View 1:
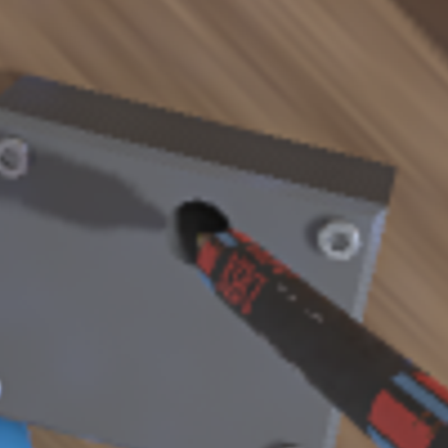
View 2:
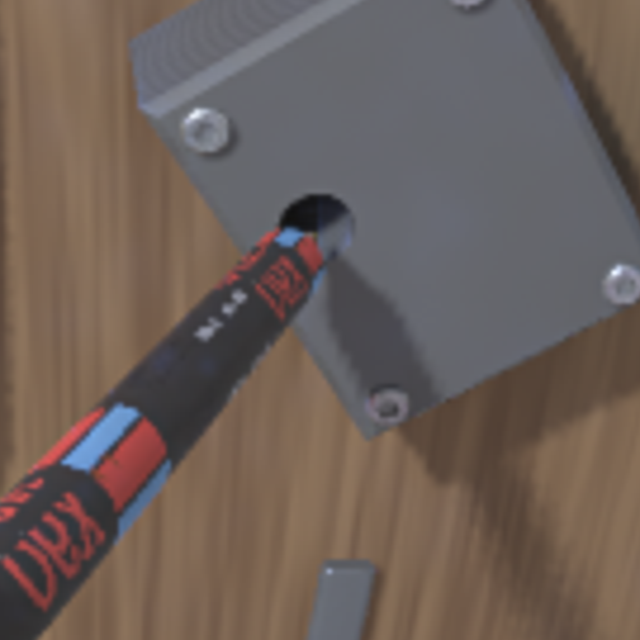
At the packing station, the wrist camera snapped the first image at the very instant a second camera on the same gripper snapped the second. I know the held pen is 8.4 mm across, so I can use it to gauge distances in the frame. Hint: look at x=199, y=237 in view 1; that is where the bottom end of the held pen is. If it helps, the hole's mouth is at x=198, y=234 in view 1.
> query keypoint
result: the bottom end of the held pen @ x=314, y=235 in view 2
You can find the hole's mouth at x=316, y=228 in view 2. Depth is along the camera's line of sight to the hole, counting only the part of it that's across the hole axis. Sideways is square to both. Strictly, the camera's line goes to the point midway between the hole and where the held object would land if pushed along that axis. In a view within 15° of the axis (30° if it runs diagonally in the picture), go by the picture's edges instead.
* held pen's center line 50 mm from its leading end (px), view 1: x=320, y=340
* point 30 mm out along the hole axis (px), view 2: x=357, y=369
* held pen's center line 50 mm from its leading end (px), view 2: x=204, y=360
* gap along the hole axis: 1.9 mm
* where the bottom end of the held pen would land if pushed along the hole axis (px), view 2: x=312, y=227
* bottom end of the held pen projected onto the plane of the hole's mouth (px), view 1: x=202, y=232

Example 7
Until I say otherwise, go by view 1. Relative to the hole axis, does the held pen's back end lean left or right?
right

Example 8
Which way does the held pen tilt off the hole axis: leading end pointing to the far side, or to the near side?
far side

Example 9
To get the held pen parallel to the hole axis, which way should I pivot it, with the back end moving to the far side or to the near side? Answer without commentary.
far side

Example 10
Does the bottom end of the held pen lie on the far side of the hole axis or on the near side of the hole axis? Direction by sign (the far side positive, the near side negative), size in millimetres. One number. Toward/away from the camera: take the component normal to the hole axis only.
-0.4

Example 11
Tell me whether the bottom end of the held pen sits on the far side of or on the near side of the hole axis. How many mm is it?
near side, 0.4 mm

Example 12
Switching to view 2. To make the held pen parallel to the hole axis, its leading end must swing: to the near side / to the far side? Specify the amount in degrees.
near side, 21°

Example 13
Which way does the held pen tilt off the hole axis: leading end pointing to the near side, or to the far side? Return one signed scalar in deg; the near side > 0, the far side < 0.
-21
